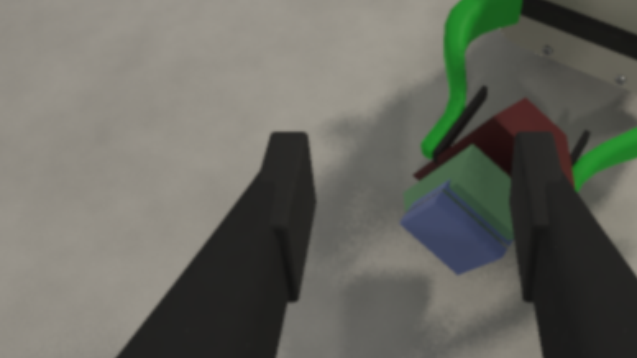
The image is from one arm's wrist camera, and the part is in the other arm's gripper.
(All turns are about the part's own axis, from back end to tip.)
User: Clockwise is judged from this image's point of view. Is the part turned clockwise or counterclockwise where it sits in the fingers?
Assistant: clockwise
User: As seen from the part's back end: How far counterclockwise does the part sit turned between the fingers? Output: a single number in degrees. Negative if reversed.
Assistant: +29.7
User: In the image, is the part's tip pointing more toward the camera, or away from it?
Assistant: toward
